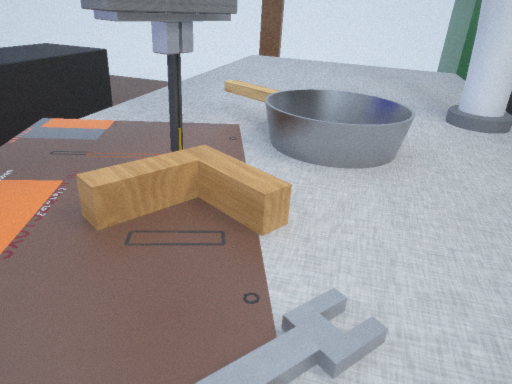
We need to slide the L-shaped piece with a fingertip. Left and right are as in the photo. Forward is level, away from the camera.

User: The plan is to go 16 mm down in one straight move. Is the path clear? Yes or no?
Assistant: Yes
